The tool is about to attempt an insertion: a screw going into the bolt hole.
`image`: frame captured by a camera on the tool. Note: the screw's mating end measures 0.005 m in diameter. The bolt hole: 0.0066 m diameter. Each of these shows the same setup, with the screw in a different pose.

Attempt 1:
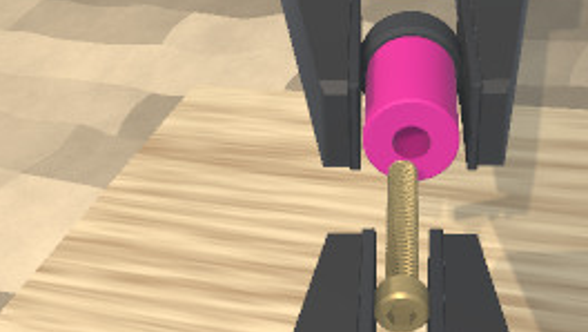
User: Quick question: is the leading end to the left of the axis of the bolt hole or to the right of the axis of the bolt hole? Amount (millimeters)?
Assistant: Left, 1.4 mm

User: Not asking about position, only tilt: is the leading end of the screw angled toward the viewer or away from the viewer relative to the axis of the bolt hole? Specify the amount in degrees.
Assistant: Toward, 2°
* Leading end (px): (402, 171)

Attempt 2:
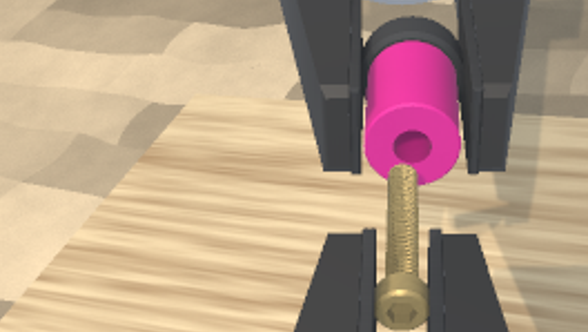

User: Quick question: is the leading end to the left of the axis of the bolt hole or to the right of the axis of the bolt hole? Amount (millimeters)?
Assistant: Left, 1.6 mm

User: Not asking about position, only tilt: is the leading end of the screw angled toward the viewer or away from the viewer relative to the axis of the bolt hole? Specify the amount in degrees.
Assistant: 0°
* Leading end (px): (402, 175)

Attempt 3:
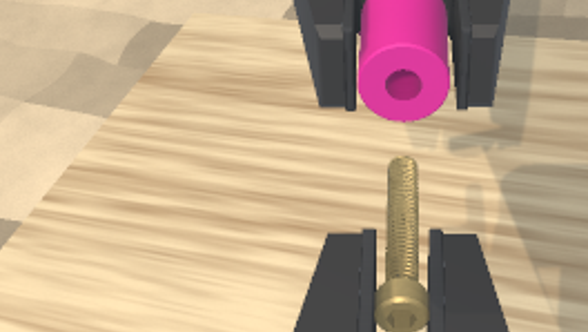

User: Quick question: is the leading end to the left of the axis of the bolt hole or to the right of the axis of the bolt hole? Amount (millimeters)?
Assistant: 0.0 mm

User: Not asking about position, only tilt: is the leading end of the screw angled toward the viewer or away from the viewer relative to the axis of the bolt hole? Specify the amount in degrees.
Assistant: 0°
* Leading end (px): (402, 166)

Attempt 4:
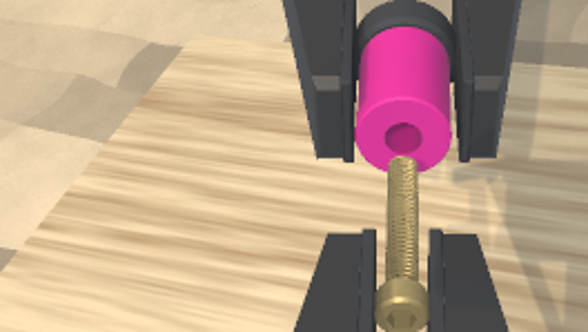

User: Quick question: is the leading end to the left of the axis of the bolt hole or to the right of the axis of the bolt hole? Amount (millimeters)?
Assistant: 0.0 mm

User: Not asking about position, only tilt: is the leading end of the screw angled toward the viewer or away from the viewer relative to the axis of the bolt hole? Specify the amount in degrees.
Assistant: 0°
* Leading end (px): (402, 166)

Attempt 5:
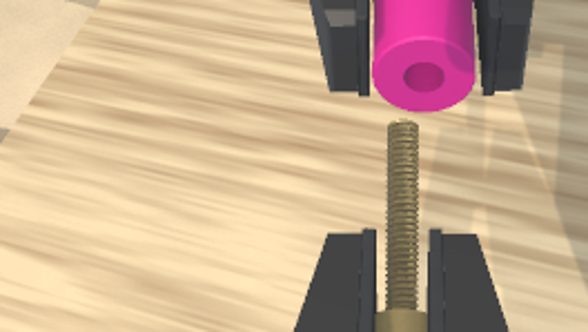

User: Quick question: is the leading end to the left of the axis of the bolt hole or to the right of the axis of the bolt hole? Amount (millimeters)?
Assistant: Left, 3.3 mm

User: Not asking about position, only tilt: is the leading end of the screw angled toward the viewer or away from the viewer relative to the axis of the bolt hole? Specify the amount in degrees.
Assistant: Toward, 19°
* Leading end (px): (402, 125)

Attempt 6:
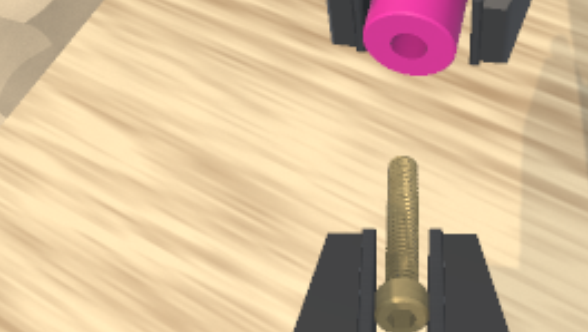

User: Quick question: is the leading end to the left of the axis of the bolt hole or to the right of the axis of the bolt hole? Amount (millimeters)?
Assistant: Right, 3.6 mm

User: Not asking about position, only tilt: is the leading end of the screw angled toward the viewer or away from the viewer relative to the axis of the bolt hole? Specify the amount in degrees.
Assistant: Away, 19°
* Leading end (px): (402, 166)
